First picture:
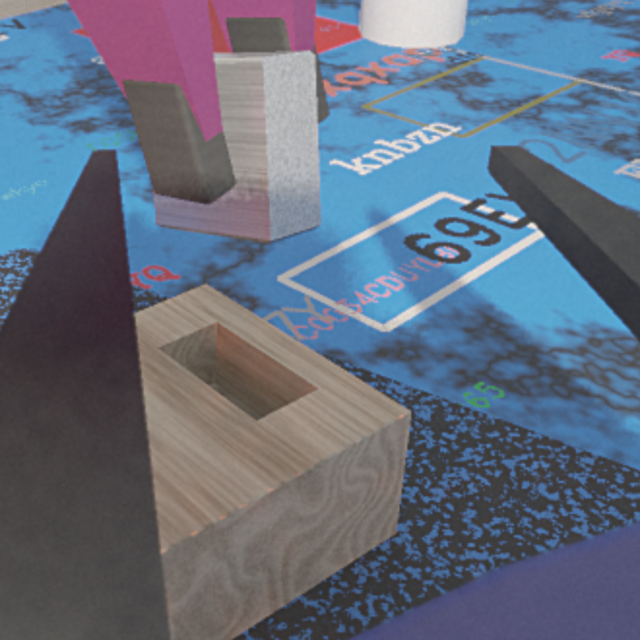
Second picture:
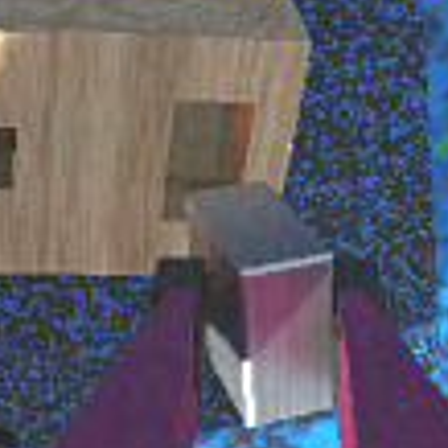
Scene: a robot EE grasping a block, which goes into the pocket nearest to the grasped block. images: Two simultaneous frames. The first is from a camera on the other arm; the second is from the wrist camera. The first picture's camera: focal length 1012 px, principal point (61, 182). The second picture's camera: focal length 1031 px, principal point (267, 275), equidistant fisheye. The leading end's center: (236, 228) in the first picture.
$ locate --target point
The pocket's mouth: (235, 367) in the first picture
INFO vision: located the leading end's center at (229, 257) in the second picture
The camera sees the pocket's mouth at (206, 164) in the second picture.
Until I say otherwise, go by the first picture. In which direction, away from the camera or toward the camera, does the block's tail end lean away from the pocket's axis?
Away
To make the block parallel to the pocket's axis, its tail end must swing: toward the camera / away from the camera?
Toward
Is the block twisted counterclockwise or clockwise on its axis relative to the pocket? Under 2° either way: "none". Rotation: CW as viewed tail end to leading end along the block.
Counterclockwise
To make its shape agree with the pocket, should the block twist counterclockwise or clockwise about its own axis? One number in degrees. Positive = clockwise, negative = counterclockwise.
8
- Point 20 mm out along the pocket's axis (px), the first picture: (238, 282)
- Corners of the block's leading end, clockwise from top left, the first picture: (161, 227), (206, 214), (315, 229), (270, 243)
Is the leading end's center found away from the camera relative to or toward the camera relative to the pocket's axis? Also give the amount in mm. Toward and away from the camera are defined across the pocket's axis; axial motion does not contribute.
0.7 mm away
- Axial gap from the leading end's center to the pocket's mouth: 31.4 mm
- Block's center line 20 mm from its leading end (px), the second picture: (264, 307)
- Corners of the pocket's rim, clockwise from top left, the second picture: (174, 99), (256, 103), (236, 222), (160, 221)
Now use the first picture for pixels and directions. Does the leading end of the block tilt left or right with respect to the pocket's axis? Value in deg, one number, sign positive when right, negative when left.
5
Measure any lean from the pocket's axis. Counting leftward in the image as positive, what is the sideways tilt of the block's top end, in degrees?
5°
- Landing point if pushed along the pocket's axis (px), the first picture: (231, 365)
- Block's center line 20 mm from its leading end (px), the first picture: (230, 123)
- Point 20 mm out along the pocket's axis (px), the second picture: (219, 223)
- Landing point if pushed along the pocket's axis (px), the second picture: (207, 159)
